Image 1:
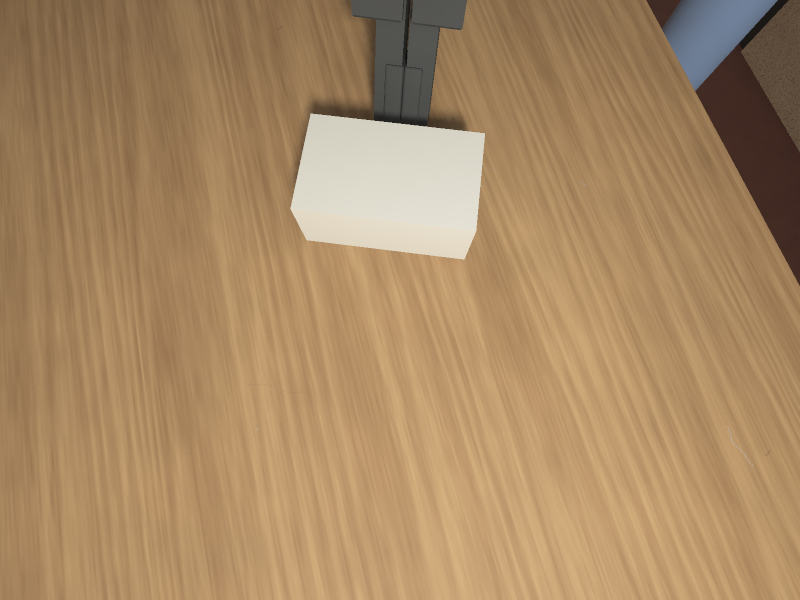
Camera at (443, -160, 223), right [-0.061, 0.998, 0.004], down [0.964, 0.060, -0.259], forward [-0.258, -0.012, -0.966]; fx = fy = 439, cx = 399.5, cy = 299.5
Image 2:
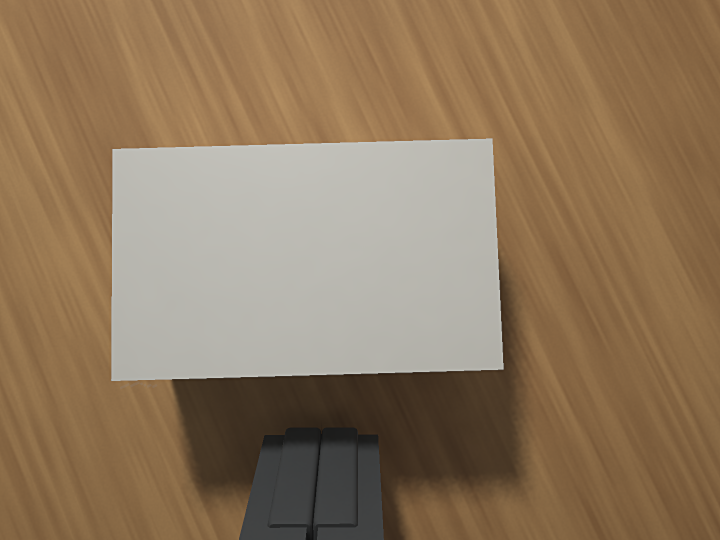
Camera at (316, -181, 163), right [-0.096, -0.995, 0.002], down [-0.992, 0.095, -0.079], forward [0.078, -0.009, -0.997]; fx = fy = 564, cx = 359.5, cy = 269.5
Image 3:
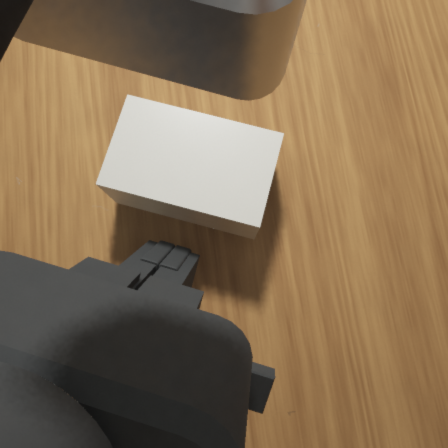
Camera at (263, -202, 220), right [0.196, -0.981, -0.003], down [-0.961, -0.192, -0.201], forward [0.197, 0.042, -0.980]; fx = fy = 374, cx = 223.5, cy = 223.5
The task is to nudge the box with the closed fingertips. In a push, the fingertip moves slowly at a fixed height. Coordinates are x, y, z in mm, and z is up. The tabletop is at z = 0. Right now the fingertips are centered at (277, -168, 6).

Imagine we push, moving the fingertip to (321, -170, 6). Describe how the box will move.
It slides along with almost no turn.

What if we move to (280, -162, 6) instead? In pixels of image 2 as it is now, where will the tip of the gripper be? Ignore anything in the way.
(302, 452)
